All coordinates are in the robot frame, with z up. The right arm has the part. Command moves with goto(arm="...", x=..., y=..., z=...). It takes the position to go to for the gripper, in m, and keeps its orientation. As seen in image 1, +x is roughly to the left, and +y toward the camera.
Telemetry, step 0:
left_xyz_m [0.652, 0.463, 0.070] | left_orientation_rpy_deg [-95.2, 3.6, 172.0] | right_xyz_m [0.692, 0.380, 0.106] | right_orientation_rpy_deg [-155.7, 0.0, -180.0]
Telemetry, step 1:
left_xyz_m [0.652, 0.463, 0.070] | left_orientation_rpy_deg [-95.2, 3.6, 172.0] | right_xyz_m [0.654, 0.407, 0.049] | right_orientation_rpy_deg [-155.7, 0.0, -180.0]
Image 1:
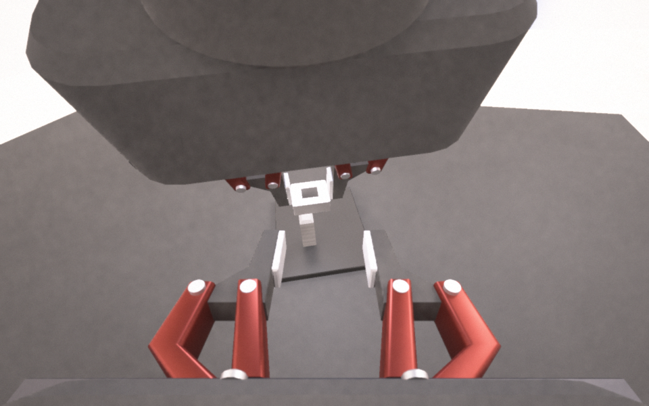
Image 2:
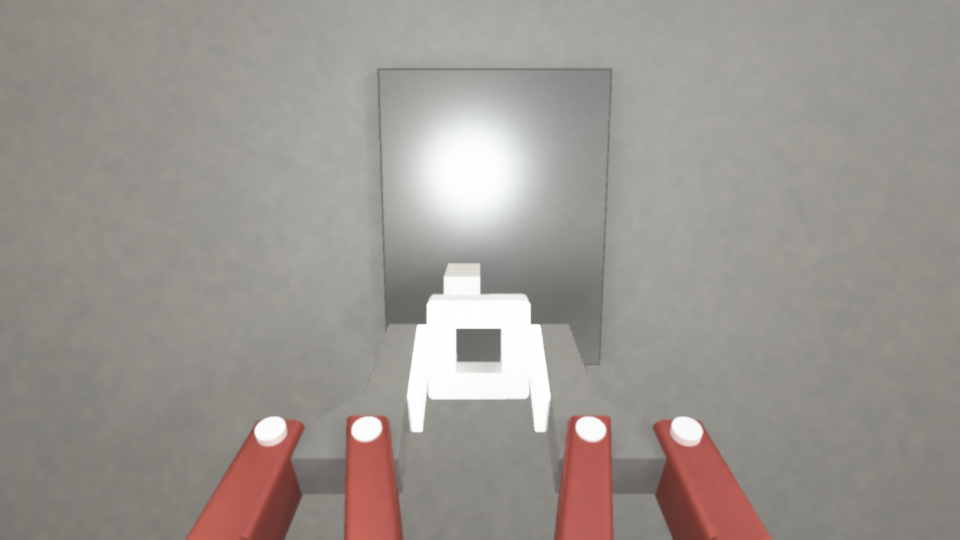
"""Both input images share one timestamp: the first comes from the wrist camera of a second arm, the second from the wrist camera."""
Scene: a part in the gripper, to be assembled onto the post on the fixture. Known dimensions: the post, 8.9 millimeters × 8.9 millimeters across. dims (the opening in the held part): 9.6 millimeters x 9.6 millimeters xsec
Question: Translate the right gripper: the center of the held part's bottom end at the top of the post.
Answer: goto(arm="right", x=0.658, y=0.401, z=0.032)
